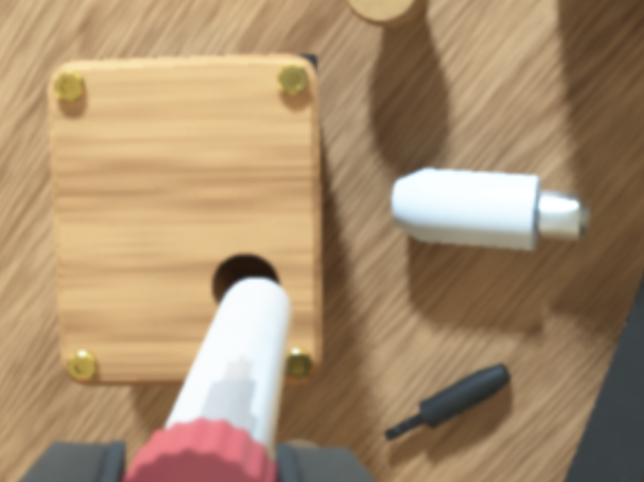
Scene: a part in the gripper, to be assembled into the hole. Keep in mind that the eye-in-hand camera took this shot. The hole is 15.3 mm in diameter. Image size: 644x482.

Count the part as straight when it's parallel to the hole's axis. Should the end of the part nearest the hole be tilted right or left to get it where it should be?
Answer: left

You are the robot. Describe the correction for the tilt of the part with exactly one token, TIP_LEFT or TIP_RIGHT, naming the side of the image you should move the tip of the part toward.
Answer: TIP_LEFT

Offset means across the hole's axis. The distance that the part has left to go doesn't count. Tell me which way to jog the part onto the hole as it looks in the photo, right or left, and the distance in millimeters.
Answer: Left, 3.3 millimeters
